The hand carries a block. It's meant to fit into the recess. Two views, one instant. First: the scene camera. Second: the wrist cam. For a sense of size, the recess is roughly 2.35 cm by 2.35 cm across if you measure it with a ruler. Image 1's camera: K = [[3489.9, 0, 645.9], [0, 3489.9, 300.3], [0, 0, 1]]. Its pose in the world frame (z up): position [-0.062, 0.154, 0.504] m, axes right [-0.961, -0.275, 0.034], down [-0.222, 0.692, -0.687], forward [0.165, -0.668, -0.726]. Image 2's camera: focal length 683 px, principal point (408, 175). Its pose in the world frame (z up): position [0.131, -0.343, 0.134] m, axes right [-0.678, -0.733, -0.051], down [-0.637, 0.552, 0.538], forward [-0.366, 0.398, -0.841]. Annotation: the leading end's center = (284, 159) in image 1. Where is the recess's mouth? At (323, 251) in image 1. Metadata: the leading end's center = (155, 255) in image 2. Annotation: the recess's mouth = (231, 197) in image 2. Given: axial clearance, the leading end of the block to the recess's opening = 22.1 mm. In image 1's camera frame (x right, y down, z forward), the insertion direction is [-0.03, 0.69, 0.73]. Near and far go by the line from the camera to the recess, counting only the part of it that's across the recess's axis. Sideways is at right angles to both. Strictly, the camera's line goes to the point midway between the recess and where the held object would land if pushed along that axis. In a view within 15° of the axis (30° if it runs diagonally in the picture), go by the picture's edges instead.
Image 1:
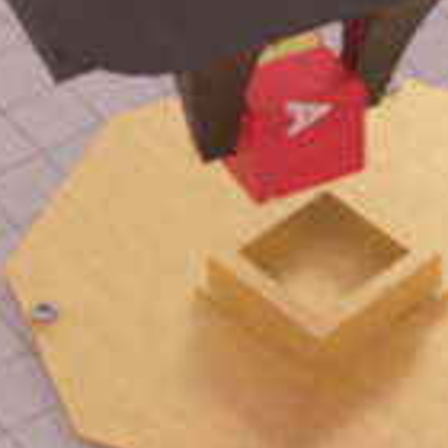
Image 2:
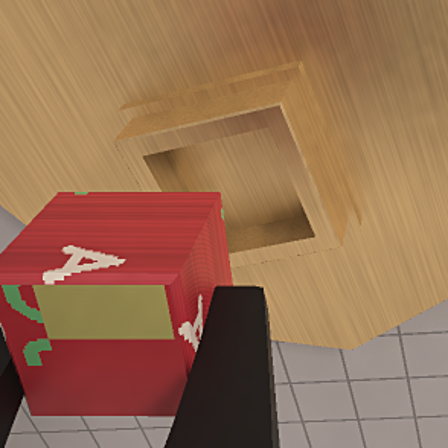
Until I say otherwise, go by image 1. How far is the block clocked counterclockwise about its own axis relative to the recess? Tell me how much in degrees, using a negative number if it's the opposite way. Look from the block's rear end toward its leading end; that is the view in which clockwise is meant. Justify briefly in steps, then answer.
Across its leading end, its midline runs from (234, 175) to (334, 142)
Matched to the recess, that would run from (242, 183) to (325, 135)
So it's rolled about 16° clockwise
So: -16

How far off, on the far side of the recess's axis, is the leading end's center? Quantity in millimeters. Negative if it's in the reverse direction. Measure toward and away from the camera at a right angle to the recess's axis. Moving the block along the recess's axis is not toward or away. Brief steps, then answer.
Image 1: leading end at (284, 159), recess at (323, 251)
Image 2: leading end at (155, 255), recess at (231, 197)
Let g be the gap along the axis, d the offset away from image 1's camera, and s the offset to the right in image 1
s ≈ -6.3 mm
In image 1 it looks 17.1 mm out along the axis: 0.7 g + 0.72 d = 17.1
In image 2 it looks 12.1 mm out along the axis: 0.62 g - 0.78 d - 0.04 s = 12.1
Solving: g = 22.0 mm, d = 2.3 mm
So: 2.3

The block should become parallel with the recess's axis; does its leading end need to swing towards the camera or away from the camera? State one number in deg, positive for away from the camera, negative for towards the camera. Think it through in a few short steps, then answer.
If it were straight, the block would be seen about 46° from end-on
It's seen about 52° from end-on
Its rear end leans 52 - 46 = 6° away from the camera, so its leading end points towards the camera
So: 6

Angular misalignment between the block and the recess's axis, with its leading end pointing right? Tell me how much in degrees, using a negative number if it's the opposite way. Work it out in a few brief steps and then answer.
Leading end at (284, 159)
20 mm back along its center line: (280, 70)
If it were straight, that would be at (279, 78)
The difference has a component of 1.1 px right
At about 5.65 px/mm, that's 1.1 / 5.65 = 0.2 mm
Its rear end leans asin(0.2 / 20) = 1° that way, so its leading end points left
So: -1
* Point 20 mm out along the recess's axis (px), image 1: (319, 175)
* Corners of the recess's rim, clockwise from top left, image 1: (234, 251), (326, 188), (412, 251), (320, 316)
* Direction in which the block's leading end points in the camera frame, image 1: [-0.03, 0.76, 0.65]
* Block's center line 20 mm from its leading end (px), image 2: (101, 348)
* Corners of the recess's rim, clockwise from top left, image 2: (142, 156), (268, 127), (315, 236), (199, 259)
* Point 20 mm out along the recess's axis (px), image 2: (196, 271)
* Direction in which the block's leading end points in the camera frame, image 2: [0.00, -0.46, 0.89]
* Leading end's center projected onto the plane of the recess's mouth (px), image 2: (201, 174)
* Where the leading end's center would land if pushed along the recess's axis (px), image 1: (289, 244)
